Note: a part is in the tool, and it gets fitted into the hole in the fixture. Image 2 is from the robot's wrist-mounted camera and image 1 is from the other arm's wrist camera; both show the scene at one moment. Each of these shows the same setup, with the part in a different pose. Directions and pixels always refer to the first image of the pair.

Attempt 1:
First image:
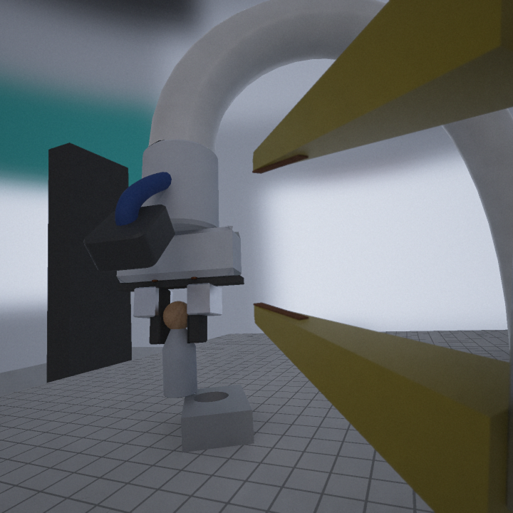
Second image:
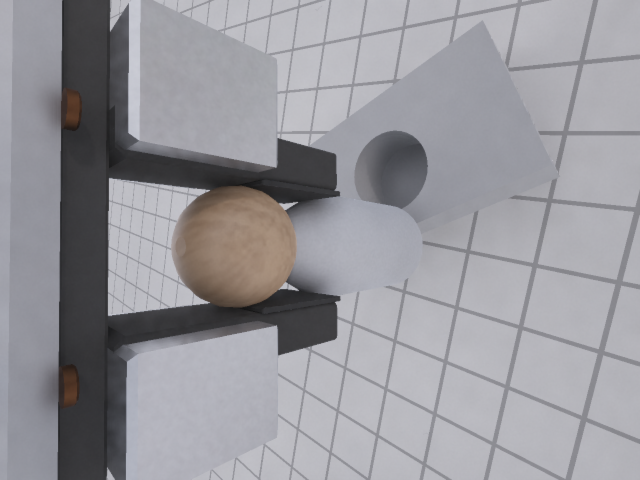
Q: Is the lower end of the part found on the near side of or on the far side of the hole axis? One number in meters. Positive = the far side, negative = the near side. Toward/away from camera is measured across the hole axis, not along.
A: 0.0094
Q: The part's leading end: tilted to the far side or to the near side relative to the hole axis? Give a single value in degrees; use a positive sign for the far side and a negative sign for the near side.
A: 0
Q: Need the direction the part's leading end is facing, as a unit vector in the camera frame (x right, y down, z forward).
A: [0.06, 0.99, -0.11]
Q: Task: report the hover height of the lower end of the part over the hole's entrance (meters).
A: 0.0028 m

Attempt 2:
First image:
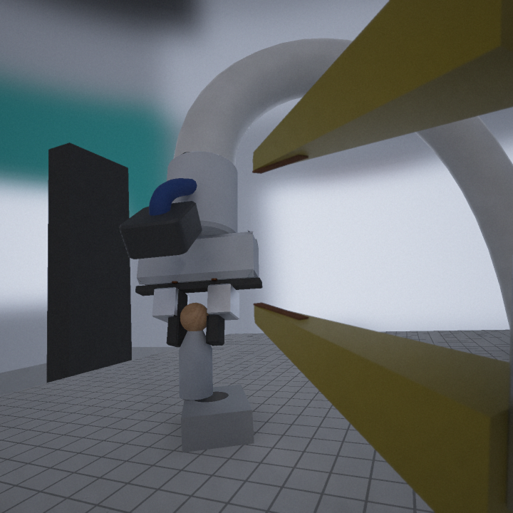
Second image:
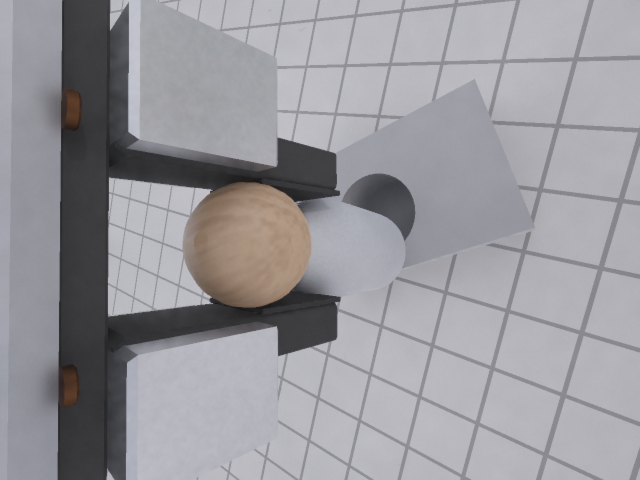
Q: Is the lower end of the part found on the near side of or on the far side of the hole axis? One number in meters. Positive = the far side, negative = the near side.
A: 0.0064
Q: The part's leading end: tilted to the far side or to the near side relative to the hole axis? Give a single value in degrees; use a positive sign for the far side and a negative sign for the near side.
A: 2
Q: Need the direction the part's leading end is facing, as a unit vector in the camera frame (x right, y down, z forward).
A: [0.03, 1.00, -0.08]
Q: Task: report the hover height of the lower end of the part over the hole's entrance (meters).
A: 0.0007 m
